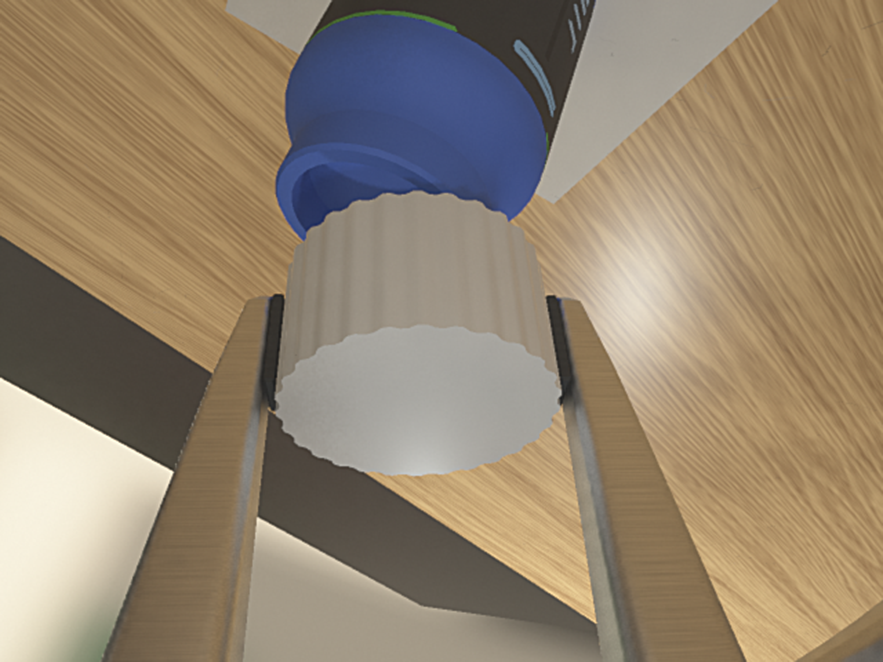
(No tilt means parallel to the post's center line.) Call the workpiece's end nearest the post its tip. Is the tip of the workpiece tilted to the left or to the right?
The tip is tilted to the left.
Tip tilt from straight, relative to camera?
12° away from the camera.
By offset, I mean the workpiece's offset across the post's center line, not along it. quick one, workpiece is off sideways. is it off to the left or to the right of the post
to the right
